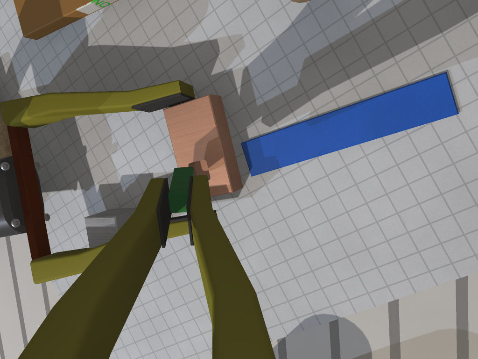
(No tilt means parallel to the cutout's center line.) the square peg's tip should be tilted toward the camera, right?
yes
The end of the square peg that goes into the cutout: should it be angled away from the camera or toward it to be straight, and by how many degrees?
Toward the camera, 20°
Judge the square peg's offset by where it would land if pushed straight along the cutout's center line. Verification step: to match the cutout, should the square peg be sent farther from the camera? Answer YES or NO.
NO
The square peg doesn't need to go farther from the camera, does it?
No, it doesn't.
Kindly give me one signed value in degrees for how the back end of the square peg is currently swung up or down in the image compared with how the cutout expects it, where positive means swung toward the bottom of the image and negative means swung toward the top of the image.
+22°
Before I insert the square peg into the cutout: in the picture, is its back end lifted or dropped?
Dropped
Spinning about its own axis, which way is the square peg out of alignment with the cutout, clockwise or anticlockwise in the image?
It's out clockwise.
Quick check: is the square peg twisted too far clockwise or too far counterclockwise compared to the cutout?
clockwise
